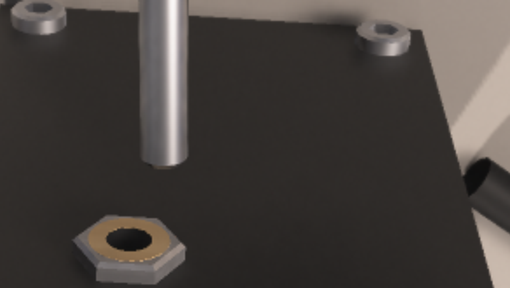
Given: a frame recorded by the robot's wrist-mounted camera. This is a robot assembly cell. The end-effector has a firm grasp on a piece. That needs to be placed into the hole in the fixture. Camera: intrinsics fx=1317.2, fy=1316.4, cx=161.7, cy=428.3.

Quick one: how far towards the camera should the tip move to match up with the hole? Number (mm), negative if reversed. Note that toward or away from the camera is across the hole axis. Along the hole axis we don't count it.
-0.8

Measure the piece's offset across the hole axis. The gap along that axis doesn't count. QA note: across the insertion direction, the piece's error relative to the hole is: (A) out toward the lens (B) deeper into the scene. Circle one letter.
A

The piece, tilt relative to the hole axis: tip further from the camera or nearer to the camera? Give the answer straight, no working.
Nearer

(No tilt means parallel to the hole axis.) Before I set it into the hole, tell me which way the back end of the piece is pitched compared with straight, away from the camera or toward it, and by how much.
Away from the camera by 5°

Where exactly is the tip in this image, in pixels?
(164, 163)

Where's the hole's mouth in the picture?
(129, 239)

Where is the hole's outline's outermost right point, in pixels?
(152, 240)

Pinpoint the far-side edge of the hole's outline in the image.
(129, 227)

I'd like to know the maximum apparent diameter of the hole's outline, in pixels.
46 px

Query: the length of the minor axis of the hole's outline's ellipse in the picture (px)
24 px

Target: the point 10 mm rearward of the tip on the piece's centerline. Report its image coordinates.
(163, 48)

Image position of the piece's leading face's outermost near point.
(163, 169)

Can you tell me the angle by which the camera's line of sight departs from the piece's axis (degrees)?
67°

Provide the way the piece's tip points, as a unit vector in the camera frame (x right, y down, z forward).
[0.00, 0.83, 0.56]

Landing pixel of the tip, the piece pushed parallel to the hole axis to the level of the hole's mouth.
(159, 245)
